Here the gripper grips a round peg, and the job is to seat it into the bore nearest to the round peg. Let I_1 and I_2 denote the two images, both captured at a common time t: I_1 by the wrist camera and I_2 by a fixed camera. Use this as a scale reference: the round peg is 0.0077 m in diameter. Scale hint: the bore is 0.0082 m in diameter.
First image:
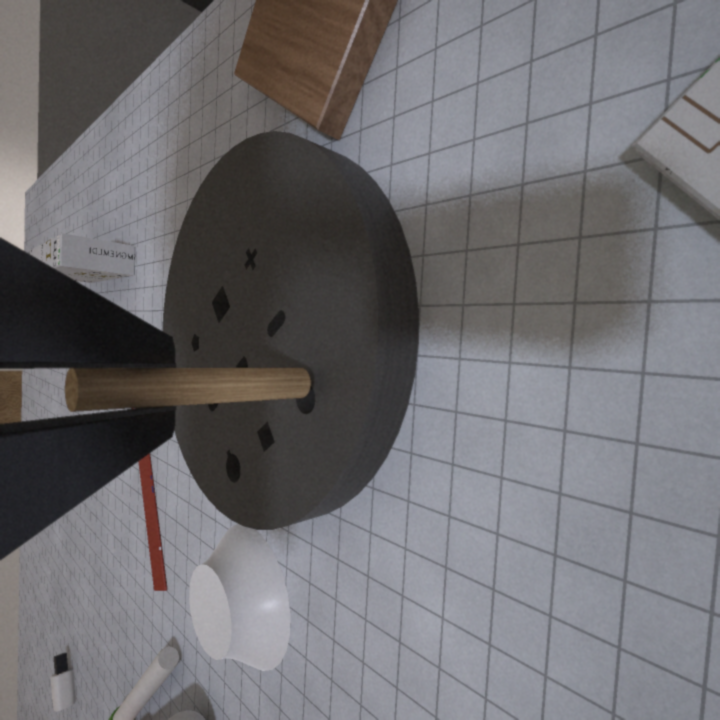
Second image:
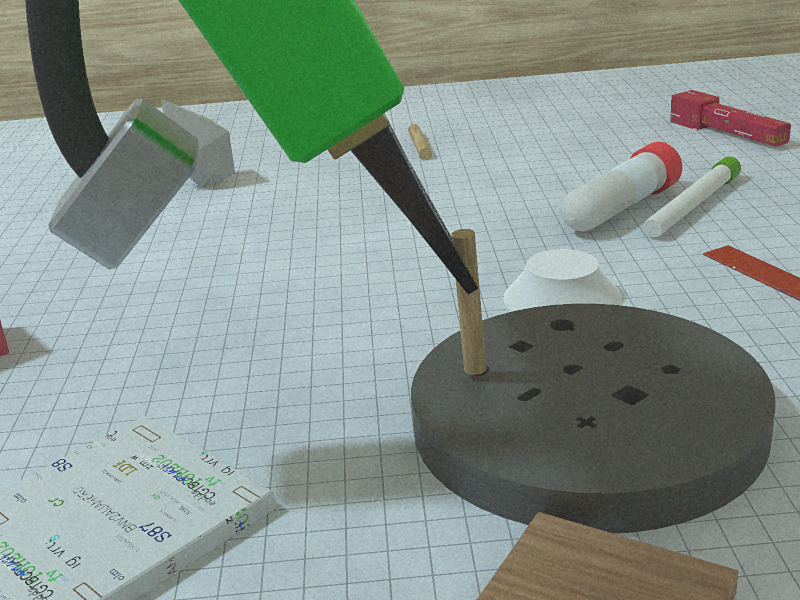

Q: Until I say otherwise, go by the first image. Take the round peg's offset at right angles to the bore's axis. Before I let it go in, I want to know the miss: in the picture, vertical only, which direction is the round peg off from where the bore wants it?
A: Up
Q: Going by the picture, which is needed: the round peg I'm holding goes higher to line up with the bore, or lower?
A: lower
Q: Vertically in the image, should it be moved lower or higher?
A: Lower
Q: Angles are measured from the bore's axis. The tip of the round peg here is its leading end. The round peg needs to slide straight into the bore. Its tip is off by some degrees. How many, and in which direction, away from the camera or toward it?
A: 2 degrees, away from the camera.
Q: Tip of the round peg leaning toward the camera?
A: No
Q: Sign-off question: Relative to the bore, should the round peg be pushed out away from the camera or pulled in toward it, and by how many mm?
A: Out away from the camera, 2 mm
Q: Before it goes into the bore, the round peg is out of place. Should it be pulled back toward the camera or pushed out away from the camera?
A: Pushed out
